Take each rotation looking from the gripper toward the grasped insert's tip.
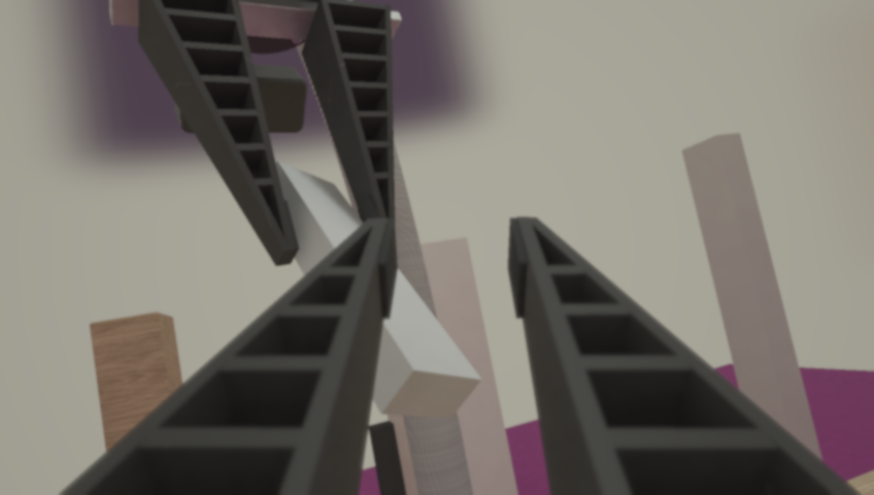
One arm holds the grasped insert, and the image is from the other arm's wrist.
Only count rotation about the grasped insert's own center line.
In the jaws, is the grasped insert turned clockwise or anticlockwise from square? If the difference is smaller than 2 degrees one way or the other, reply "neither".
Anticlockwise
